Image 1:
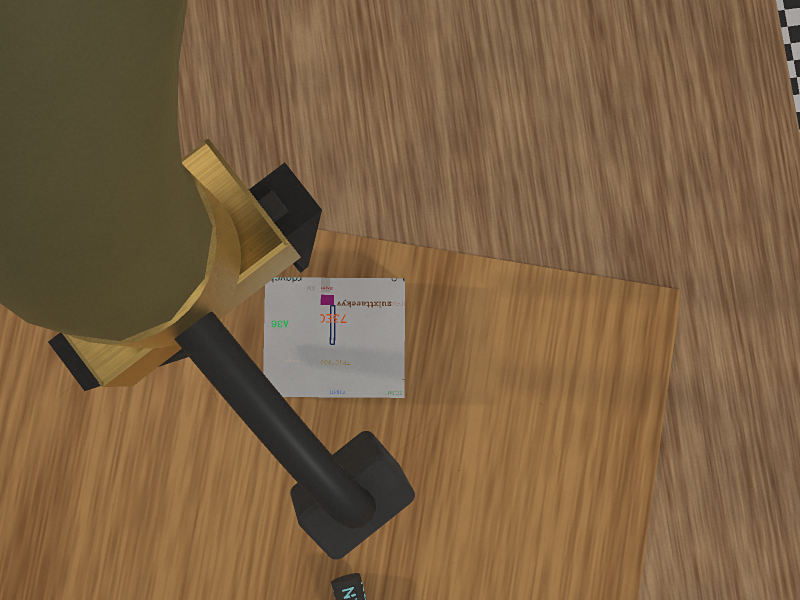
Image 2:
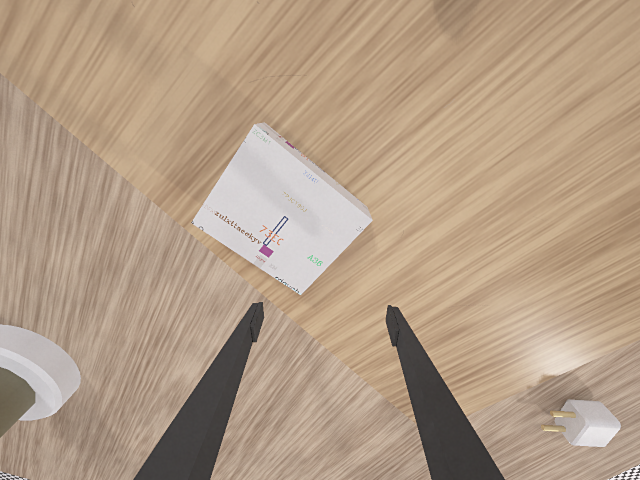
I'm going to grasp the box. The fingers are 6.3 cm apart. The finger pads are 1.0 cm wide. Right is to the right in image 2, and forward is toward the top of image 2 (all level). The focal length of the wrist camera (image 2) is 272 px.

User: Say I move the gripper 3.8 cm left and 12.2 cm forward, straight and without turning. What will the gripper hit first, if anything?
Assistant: Nothing

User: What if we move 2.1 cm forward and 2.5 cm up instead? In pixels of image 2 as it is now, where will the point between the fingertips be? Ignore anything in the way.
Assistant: (324, 310)

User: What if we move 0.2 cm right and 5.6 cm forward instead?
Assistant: (331, 207)
